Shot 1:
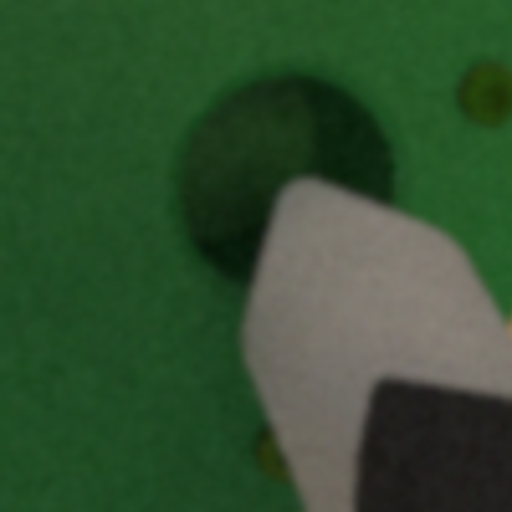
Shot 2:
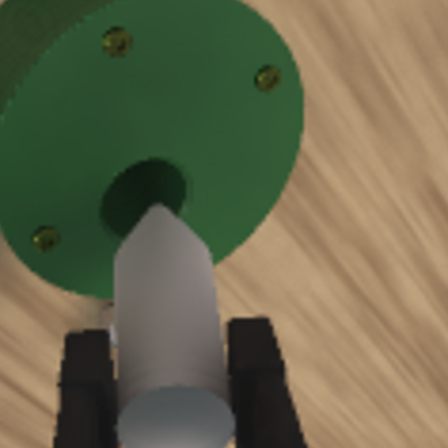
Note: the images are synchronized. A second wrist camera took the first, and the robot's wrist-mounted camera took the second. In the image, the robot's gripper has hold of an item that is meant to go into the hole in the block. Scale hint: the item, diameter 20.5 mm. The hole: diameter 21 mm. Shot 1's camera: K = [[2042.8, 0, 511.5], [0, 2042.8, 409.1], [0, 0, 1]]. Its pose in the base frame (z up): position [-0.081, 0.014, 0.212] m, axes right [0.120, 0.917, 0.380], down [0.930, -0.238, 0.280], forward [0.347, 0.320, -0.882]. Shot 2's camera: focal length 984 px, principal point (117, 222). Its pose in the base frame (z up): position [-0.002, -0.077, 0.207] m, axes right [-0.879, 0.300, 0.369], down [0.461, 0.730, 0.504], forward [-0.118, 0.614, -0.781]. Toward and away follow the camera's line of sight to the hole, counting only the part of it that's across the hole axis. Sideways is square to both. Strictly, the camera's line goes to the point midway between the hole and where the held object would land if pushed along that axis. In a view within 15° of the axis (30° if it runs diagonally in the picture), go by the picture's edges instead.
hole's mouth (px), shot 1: (294, 190)
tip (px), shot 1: (304, 203)
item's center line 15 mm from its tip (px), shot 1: (351, 297)
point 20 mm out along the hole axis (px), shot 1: (361, 233)
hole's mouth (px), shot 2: (147, 203)
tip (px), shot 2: (158, 214)
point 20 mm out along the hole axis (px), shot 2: (184, 249)
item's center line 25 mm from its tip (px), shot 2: (164, 285)
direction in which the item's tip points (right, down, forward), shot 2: [-0.01, -0.58, 0.81]
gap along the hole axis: 7 mm
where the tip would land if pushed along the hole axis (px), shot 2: (147, 199)
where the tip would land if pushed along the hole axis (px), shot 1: (284, 190)

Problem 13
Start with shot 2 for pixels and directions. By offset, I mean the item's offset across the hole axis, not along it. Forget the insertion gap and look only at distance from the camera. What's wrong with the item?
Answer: Too close to the camera.

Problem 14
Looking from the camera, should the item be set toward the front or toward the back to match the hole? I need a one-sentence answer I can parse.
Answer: It should be set toward the back.

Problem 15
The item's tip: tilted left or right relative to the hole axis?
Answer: right

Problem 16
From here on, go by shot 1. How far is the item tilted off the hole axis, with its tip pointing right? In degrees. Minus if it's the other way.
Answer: 1

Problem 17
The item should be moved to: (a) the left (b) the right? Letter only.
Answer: b

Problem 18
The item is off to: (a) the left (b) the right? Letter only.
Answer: a
